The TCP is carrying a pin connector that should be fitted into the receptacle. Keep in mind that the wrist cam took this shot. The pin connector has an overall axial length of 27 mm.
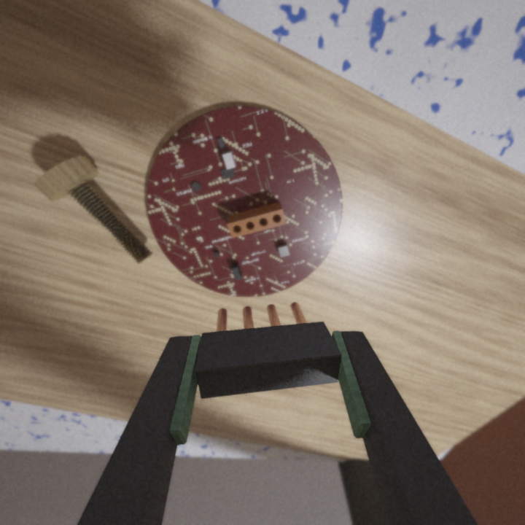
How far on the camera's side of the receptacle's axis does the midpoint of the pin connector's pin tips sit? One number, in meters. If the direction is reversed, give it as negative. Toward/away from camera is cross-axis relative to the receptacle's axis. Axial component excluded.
-0.0037

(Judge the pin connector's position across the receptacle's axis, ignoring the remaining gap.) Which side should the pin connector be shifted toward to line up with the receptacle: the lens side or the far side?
the lens side

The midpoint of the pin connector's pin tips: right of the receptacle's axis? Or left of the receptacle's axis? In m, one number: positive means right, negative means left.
+0.0010

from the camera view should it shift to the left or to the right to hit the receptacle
to the left

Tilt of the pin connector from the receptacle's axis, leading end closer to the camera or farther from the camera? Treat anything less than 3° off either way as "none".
farther

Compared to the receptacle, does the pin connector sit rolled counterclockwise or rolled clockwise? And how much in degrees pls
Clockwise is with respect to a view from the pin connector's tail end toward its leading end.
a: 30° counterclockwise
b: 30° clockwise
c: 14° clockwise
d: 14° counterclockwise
c
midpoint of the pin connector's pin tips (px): (259, 309)
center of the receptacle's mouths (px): (256, 224)
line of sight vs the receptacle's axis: 20°
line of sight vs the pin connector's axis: 35°
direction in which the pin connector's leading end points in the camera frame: [-0.12, -0.40, 0.91]
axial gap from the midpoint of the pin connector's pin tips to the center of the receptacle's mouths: 0.0711 m
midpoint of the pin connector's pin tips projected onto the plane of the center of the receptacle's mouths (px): (258, 230)
